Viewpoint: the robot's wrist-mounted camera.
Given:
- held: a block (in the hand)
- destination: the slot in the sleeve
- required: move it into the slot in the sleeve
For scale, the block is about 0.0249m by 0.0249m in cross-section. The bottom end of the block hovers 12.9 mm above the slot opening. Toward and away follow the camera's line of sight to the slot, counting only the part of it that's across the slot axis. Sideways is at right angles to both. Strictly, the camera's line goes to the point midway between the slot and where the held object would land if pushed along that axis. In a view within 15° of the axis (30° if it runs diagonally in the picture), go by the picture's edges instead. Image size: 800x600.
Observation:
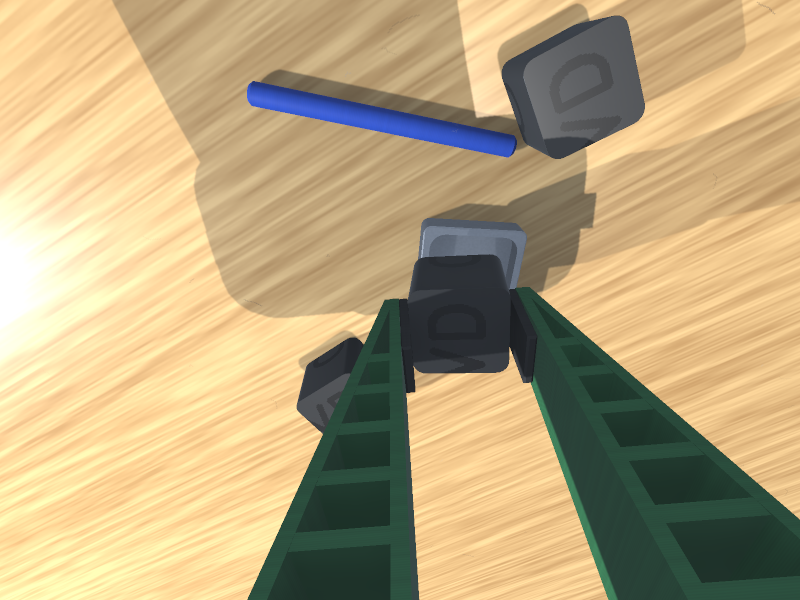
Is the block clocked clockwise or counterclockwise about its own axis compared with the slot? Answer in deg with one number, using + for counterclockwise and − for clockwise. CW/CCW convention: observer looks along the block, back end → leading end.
+9
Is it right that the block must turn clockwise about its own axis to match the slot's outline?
yes
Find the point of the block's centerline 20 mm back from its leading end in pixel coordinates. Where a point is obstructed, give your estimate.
(459, 330)
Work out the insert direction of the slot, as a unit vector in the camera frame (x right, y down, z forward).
[-0.04, -0.47, 0.88]
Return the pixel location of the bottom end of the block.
(458, 294)
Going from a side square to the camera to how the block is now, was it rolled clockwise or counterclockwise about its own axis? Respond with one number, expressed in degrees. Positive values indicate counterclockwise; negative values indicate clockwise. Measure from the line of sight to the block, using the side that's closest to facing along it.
0
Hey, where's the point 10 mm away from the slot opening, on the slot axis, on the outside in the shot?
(475, 291)
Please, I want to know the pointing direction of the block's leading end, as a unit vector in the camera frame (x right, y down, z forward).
[0.10, -0.46, 0.88]
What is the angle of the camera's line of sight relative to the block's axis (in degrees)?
27 degrees
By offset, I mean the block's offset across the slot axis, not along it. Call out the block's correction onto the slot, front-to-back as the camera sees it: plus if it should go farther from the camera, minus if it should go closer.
+2.4 mm
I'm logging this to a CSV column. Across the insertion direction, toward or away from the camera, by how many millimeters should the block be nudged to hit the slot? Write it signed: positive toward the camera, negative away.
-2.4
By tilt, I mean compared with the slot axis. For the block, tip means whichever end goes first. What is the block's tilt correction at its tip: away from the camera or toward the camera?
The tip needs 3° toward the camera.
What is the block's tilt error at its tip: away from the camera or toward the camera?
The tip is off by 3° away from the camera.
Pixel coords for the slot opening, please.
(469, 277)
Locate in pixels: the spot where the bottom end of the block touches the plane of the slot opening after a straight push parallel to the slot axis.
(451, 276)
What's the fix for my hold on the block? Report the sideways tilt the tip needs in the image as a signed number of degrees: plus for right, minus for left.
-7°
